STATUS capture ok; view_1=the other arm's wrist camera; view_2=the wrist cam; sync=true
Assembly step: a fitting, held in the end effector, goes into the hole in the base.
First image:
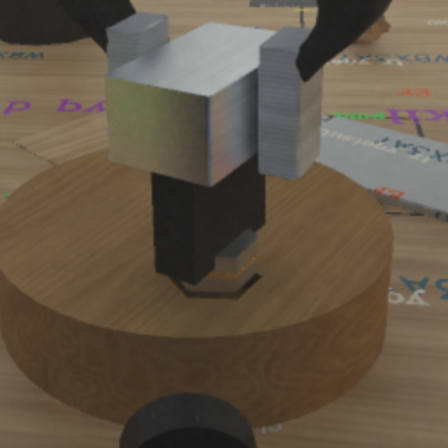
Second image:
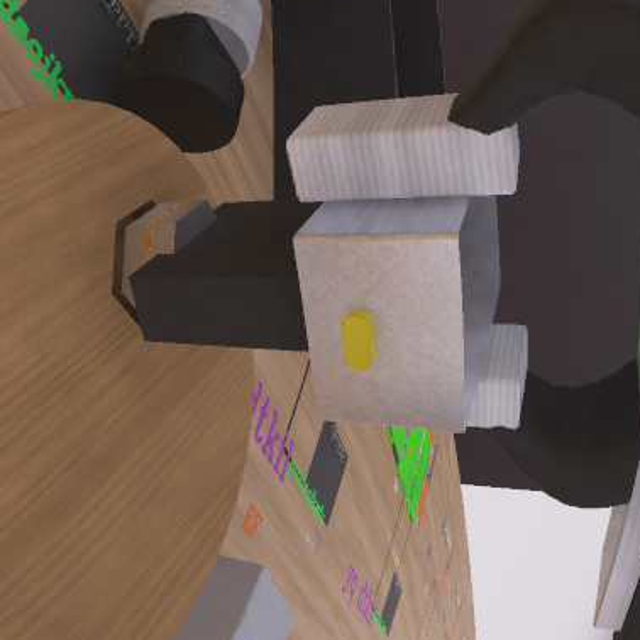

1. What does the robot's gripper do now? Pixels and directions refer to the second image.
It's lined up and straight, so slide it straight in.
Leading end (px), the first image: (212, 271)
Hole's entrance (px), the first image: (213, 275)
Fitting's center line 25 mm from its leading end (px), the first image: (211, 178)
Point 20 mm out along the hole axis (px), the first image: (212, 201)
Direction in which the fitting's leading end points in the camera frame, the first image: [0.08, 0.92, 0.38]
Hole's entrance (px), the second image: (148, 265)
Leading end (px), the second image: (154, 265)
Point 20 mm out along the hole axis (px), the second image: (253, 264)
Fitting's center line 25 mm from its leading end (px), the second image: (290, 265)
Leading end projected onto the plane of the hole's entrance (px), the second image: (148, 265)
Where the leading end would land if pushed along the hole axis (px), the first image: (212, 275)
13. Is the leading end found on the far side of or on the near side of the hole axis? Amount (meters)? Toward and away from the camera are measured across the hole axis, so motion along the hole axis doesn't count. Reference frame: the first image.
0.0000 m
